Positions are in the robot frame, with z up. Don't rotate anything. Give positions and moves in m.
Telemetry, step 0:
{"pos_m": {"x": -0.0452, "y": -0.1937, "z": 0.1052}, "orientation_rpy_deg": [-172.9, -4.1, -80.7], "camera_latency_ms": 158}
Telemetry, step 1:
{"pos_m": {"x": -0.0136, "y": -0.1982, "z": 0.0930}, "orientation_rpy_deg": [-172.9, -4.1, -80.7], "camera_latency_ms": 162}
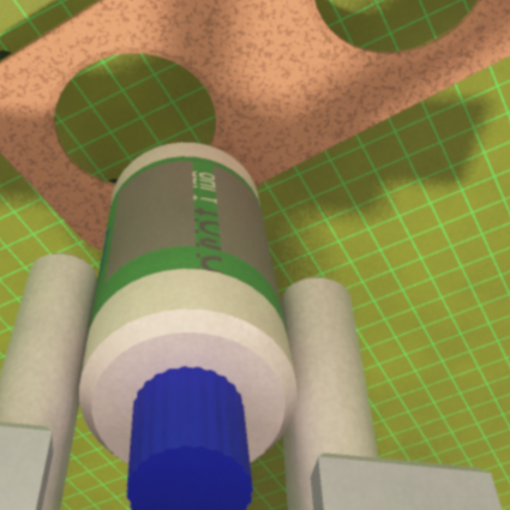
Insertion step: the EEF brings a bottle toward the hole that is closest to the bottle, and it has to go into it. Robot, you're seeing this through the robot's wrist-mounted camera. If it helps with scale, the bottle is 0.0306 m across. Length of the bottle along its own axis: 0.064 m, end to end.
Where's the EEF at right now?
{"x": -0.0136, "y": -0.1982, "z": 0.0930}

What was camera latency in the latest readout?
162 ms

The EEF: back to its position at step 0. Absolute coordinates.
{"x": -0.0452, "y": -0.1937, "z": 0.1052}
